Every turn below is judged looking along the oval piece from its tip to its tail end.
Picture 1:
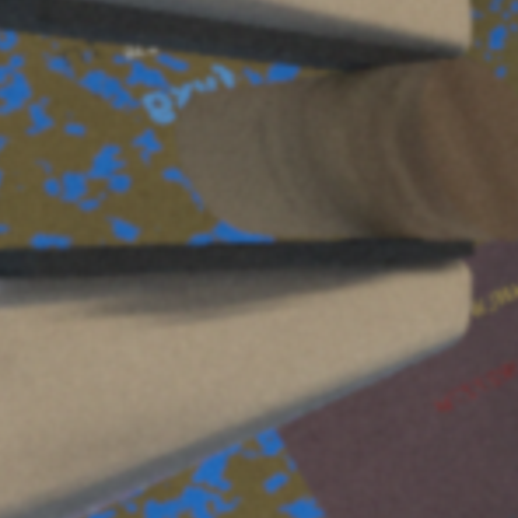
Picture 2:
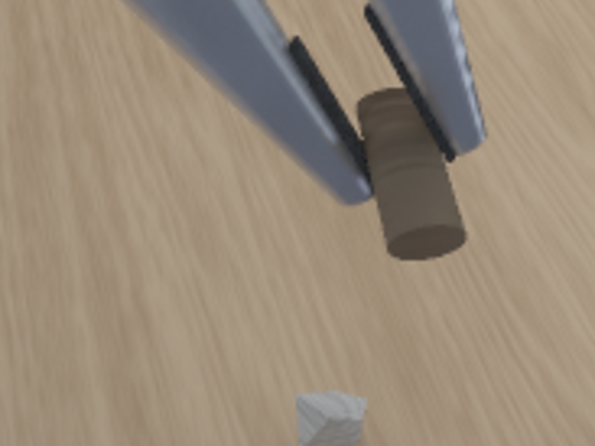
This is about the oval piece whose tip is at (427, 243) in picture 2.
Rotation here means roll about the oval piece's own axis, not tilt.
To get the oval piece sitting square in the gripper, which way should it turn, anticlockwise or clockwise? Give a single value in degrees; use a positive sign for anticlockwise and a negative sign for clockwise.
23

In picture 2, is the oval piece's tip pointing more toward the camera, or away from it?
toward
